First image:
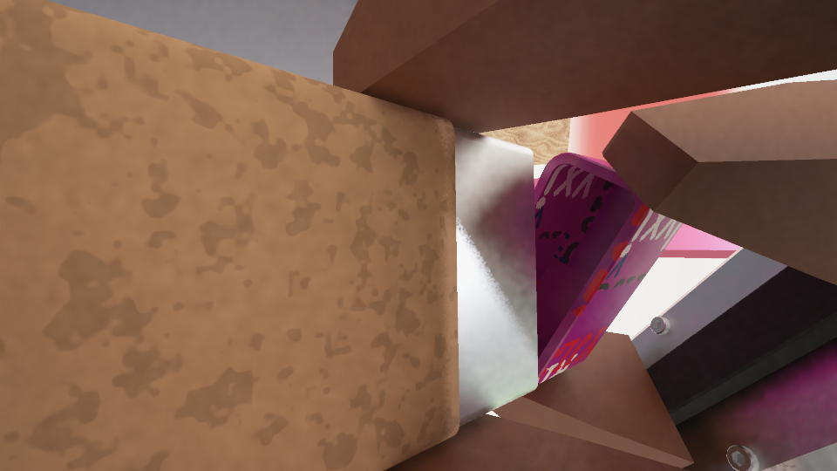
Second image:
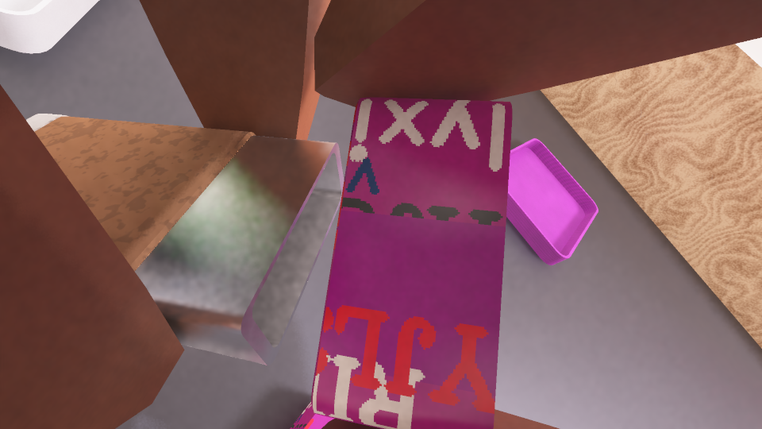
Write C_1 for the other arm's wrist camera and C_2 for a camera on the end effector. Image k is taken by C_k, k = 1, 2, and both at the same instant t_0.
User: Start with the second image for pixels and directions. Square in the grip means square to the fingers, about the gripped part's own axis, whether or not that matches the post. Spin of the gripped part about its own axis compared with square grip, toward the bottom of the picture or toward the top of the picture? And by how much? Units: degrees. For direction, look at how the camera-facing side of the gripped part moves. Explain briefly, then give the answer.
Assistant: Across its leading end, its midline runs from [328, 398] to [368, 117]
Square in the fingers, that would run from [335, 386] to [364, 106]
So it's rolled about 10° toward the top of the picture
Final answer: 10 degrees up
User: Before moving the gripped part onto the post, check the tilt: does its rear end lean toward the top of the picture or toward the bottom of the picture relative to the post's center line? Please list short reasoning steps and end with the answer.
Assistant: Leading end at [350, 246]
20 mm back along its center line: [481, 262]
If it were straight, that would be at [481, 266]
The difference has a component of 4.0 px toward the top of the picture
At about 6.87 px/mm, that's 4.0 / 6.87 = 0.6 mm
Its rear end leans asin(0.6 / 20) = 2° that way, so its leading end points toward the bottom of the picture
Final answer: up
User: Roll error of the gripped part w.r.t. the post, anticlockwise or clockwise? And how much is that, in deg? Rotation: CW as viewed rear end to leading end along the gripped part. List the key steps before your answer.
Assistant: Across its leading end, its midline runs from [328, 398] to [368, 117]
Matched to the post, that would run from [302, 402] to [376, 161]
So it's rolled about 32° anticlockwise
Final answer: 32 degrees anticlockwise
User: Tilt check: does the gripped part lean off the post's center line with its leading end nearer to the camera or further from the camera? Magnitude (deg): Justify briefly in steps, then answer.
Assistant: If it were straight, the gripped part would be seen about 76° from end-on
It's seen about 77° from end-on
Its rear end leans 77 - 76 = 1° further from the camera, so its leading end points nearer to the camera
Final answer: 1 degree nearer
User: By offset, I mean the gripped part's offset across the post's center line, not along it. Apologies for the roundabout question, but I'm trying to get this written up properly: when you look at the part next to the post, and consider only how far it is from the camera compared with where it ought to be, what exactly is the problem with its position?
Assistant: It's too close to the camera
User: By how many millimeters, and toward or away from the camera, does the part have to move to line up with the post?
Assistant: 3.4 mm away from the camera.
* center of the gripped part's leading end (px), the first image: [538, 278]
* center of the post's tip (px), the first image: [499, 267]
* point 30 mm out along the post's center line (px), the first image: [581, 260]
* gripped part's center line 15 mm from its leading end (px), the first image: [578, 271]
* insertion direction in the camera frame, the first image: [-0.78, 0.00, -0.62]
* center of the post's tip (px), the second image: [309, 237]
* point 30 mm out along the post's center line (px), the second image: [489, 264]
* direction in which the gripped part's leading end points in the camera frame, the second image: [-0.98, -0.10, 0.18]
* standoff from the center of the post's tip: 8.4 mm
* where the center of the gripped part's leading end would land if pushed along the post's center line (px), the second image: [300, 239]
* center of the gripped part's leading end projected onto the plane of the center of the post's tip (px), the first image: [511, 282]
